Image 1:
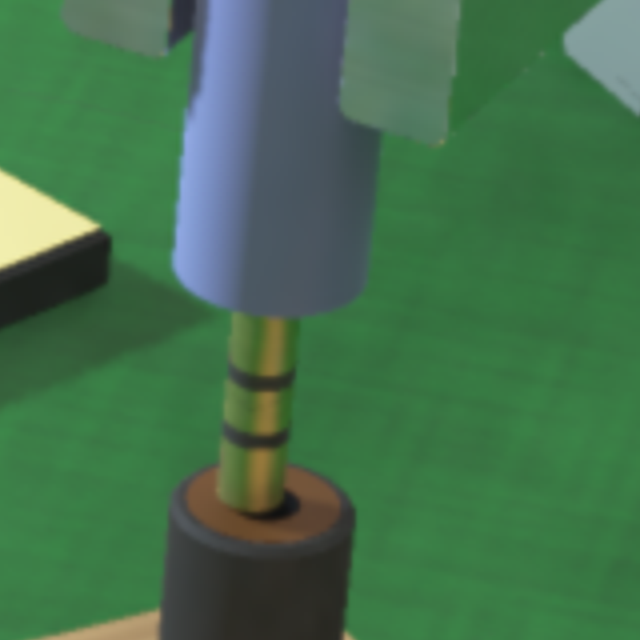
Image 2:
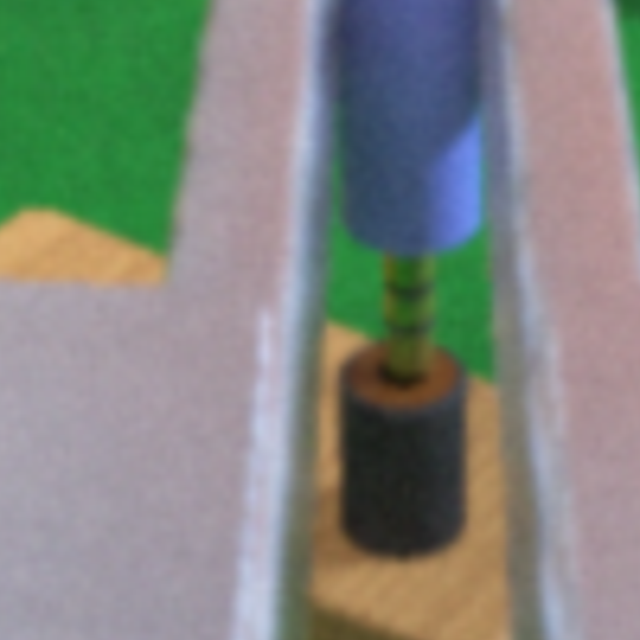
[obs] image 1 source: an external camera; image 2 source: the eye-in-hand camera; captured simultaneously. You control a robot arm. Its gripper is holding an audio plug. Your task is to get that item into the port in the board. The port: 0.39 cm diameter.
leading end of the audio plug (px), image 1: x=249, y=502
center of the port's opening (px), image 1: x=263, y=502
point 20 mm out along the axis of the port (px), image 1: x=295, y=167
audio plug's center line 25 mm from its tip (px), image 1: x=289, y=79
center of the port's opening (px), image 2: x=402, y=373
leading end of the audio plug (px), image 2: x=409, y=367
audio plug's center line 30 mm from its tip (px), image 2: x=409, y=24
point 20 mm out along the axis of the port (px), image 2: x=401, y=152
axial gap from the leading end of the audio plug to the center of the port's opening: 0.1 mm
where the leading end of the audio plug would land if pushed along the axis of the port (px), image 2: x=409, y=368
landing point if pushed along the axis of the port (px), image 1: x=249, y=504

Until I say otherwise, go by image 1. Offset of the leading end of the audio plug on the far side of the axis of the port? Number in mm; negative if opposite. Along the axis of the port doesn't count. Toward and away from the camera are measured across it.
-0.3

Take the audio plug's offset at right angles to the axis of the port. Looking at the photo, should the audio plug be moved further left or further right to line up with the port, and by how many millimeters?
Further right, 0.7 mm

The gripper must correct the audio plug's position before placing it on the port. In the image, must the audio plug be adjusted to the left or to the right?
To the right
